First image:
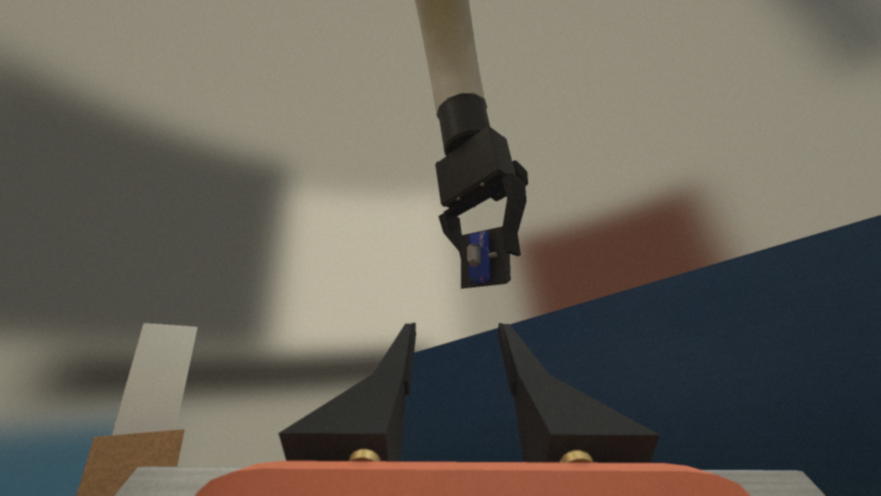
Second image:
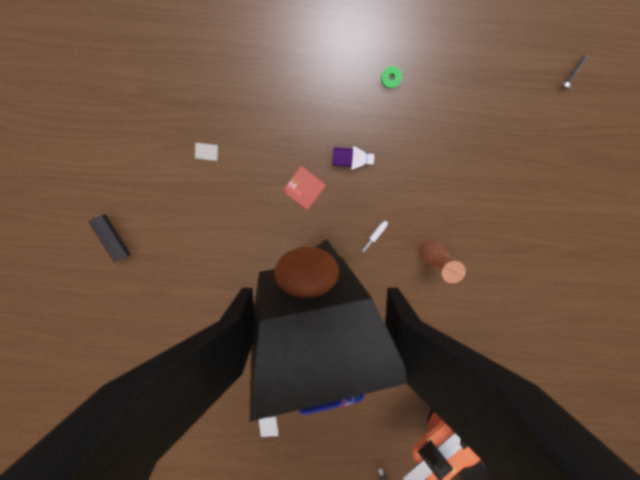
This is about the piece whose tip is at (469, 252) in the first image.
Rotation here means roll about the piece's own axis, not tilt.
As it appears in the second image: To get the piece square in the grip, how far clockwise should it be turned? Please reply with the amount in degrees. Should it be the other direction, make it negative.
11

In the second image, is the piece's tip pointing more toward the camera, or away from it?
Away

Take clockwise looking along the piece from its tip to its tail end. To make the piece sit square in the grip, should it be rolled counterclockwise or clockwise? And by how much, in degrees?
Counterclockwise, 11°

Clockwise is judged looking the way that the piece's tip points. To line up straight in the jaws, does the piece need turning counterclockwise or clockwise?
Clockwise

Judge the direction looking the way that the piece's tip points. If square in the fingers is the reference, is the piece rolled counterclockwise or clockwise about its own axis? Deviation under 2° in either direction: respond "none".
Counterclockwise
